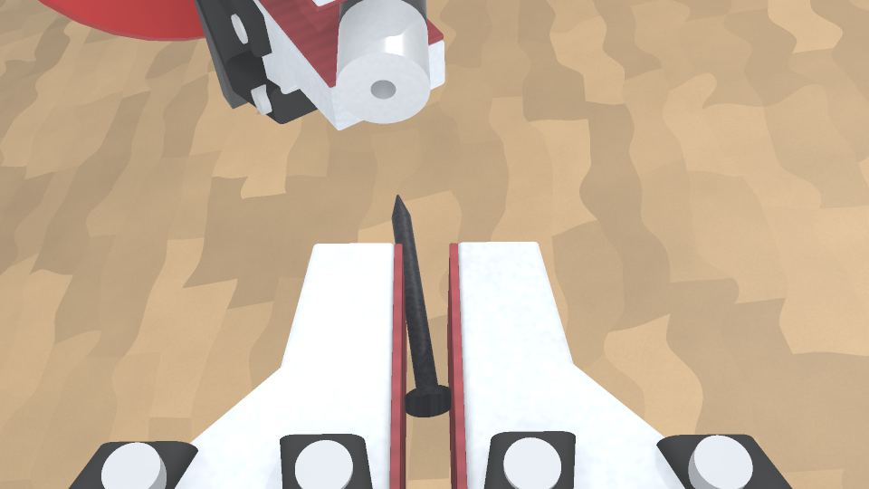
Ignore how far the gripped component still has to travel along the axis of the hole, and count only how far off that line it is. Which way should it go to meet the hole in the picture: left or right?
Left

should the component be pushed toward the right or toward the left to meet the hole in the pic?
toward the left

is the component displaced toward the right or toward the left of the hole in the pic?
toward the right

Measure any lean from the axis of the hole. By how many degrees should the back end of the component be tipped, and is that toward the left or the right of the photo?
6°, toward the left.

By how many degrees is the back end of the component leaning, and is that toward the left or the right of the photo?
6°, toward the right.

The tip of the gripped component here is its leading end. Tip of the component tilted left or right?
Left

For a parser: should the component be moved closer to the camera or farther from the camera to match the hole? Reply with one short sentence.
It should be moved closer to the camera.

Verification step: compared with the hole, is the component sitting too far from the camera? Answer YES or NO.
YES
